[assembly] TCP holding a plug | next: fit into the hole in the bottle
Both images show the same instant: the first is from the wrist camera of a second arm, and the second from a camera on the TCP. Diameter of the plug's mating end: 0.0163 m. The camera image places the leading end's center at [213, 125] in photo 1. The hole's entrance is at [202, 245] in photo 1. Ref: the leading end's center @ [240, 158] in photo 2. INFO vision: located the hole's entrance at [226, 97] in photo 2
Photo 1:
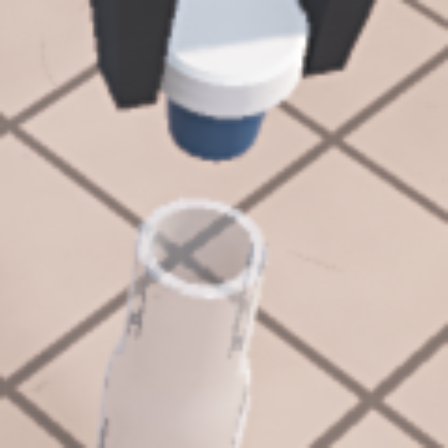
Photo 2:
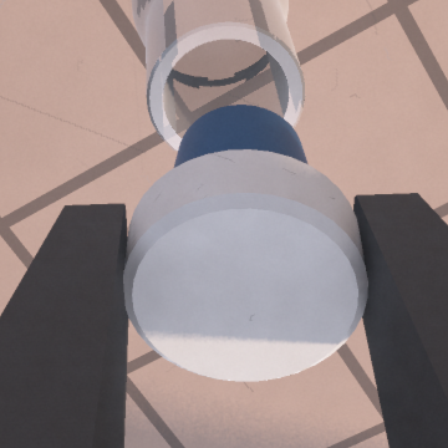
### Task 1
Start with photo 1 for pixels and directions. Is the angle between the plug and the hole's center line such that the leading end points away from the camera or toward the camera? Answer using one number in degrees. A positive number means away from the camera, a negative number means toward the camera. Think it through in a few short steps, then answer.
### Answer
If it were straight, the plug would be seen about 46° from end-on
It's seen about 40° from end-on
Its back end leans 46 - 40 = 6° toward the camera, so its leading end points away from the camera
Answer: 6
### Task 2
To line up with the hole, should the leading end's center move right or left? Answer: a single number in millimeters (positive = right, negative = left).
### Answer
1.6
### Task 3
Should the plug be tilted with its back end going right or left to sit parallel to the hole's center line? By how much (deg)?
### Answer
1° right
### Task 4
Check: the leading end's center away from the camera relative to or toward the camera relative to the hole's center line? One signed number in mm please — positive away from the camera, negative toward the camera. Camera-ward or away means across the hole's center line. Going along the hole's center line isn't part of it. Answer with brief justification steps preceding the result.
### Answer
Photo 1: leading end at [213, 125], hole at [202, 245]
Photo 2: leading end at [240, 158], hole at [226, 97]
Let g be the gap along the axis, d the offset away from photo 1's camera, and s the offset to the right in photo 1
s ≈ -1.6 mm
In photo 1 it looks 18.1 mm out along the axis: 0.67 g + 0.74 d = 18.1
In photo 2 it looks 6.9 mm out along the axis: 0.43 g - 0.75 d + 0.51 s = 6.9
Solving: g = 23.5 mm, d = 3.2 mm
Answer: 3.2
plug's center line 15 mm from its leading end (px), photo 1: [222, 60]
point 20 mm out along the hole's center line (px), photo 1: [217, 158]
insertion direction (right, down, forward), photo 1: [-0.07, 0.70, 0.71]
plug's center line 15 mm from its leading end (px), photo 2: [242, 241]
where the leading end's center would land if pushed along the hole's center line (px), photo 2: [225, 73]
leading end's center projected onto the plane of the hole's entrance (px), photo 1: [195, 229]
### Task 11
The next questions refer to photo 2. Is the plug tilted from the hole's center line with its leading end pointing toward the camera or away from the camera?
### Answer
toward
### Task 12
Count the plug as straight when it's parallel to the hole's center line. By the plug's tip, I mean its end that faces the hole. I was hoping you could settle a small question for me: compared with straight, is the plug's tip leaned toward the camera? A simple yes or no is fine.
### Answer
Yes
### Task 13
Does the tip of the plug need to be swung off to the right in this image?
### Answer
No.
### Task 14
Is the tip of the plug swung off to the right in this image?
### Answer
Yes.
